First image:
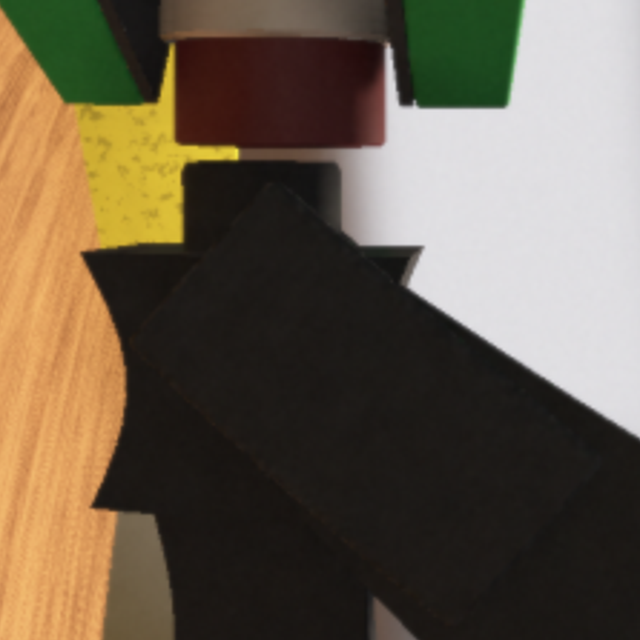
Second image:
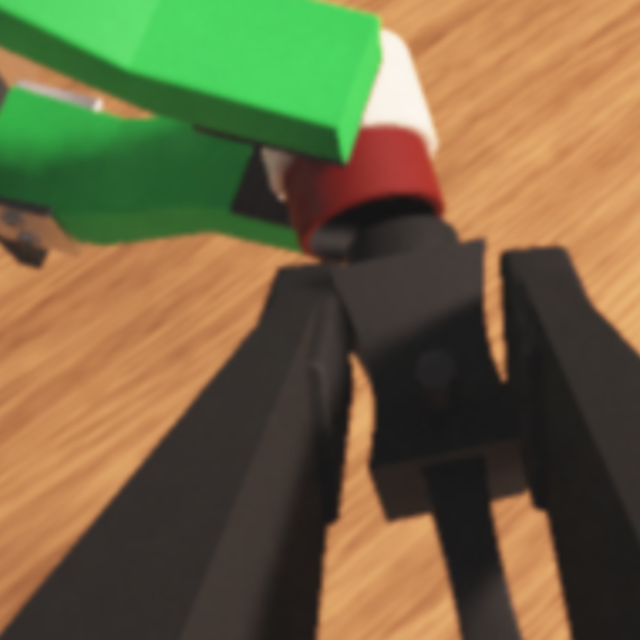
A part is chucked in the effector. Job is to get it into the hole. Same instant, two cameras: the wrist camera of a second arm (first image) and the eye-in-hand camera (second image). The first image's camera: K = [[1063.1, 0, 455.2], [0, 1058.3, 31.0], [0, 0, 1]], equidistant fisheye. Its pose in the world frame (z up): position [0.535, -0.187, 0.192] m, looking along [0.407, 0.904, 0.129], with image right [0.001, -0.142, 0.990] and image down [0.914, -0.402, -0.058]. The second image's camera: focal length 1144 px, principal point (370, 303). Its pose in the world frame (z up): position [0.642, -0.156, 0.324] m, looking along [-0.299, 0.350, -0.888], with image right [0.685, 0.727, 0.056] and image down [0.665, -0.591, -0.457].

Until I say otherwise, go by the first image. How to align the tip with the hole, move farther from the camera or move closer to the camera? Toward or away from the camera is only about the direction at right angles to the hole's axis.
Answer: closer

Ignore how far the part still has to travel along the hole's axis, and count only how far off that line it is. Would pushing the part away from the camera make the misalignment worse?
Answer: Yes

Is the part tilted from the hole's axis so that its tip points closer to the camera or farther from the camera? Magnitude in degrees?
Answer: farther, 4 deg
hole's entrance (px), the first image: (279, 145)
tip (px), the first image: (261, 162)
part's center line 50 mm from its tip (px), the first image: (274, 619)
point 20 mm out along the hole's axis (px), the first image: (281, 341)
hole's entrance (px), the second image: (373, 229)
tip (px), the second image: (400, 242)
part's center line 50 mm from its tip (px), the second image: (480, 599)
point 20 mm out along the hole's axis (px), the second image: (411, 360)
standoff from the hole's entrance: 1.9 mm
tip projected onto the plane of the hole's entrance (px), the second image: (396, 231)
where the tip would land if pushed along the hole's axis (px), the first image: (261, 143)

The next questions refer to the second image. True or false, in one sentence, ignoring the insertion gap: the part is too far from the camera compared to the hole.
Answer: True, it is too far from the camera.
